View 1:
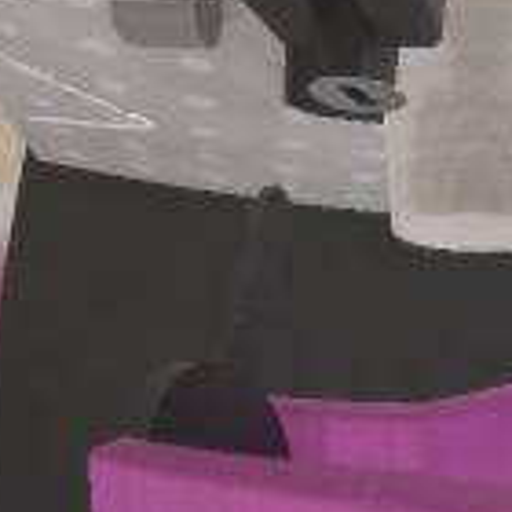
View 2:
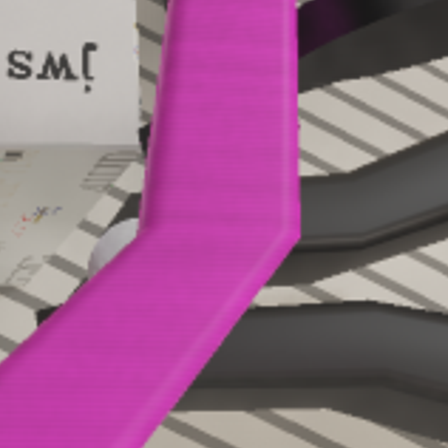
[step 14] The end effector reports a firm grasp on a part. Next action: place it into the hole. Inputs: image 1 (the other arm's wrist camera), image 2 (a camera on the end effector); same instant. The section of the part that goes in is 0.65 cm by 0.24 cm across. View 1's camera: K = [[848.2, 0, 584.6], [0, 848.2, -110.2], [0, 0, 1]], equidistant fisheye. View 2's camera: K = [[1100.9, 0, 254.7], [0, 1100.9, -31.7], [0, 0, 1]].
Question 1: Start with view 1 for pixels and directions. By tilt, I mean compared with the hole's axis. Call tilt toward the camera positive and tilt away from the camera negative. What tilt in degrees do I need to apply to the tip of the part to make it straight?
+21°
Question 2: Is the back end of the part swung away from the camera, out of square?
No
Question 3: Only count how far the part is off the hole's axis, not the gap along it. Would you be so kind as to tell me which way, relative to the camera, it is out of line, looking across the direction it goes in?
Away from the camera
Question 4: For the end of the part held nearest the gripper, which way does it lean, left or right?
left
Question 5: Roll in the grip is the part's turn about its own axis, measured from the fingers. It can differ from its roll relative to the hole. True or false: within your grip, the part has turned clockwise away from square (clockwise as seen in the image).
False
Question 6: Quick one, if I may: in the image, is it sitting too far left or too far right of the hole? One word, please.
left
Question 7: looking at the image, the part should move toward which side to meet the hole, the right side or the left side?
the right side
